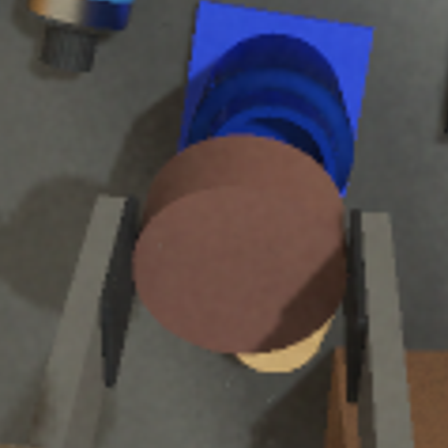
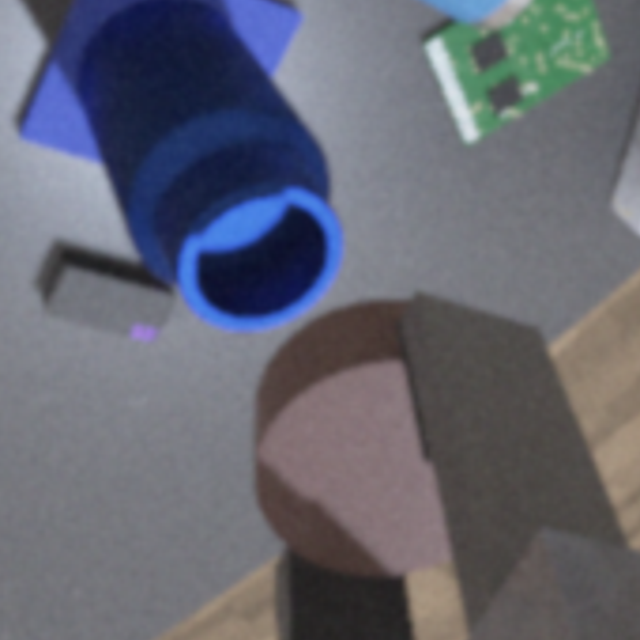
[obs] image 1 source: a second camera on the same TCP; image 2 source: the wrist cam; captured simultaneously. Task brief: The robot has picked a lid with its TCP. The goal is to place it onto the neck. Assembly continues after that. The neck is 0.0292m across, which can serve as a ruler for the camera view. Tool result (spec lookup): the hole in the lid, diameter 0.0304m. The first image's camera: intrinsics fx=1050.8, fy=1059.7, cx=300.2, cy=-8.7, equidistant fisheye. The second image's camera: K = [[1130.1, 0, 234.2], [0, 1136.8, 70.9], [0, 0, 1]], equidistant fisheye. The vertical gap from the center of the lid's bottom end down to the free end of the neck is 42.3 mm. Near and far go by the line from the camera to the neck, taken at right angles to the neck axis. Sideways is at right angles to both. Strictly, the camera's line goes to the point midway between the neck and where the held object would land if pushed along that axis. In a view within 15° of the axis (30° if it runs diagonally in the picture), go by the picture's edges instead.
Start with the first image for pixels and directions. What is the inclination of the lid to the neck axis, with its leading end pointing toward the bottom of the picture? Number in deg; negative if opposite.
-18
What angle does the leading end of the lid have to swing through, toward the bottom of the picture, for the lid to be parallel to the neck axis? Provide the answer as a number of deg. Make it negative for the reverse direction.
18
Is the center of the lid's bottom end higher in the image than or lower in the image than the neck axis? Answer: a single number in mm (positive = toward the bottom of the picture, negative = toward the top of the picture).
-2.8
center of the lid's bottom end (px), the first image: (244, 219)
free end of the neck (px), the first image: (269, 172)
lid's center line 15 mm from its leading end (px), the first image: (239, 274)
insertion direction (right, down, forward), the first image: [-0.01, -0.09, 1.00]
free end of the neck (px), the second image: (262, 261)
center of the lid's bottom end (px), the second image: (380, 406)
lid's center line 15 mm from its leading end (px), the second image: (391, 474)
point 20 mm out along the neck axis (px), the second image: (301, 332)
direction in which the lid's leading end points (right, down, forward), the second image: [0.02, -0.31, 0.95]
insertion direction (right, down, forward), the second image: [-0.27, -0.40, 0.88]
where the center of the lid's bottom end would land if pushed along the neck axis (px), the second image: (284, 245)
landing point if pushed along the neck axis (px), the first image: (252, 159)
